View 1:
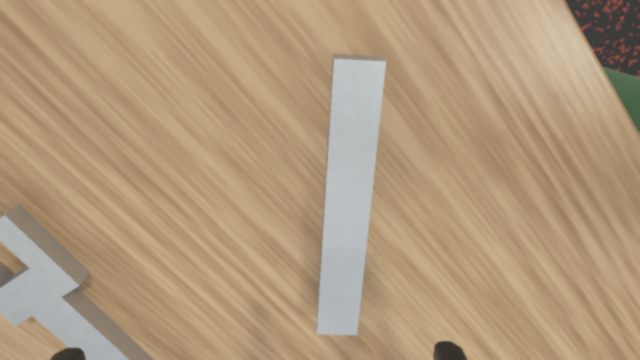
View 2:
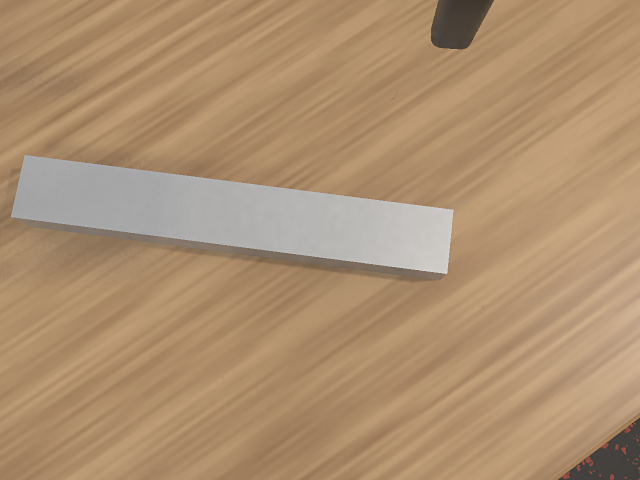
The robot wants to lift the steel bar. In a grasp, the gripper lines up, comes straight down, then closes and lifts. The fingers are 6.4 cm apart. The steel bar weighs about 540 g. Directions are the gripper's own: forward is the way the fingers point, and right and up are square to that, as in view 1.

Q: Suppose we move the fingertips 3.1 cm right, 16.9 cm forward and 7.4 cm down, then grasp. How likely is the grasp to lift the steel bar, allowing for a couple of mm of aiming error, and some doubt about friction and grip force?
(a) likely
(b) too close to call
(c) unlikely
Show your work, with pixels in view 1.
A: Open fingertips: (294, 237) and (404, 235)
Their height above the table: 0.7 cm
Way in: clear.
The fingers overlap it by 1.0 cm from their tips.
Width at the pads: 2.4 cm
Once gripped, the pads press on it head-on.
Weight: about 540 g
Center of mass: (345, 208), 1.9 cm horizontally from the middle of where it's gripped
The pads can hold that.
Answer: a
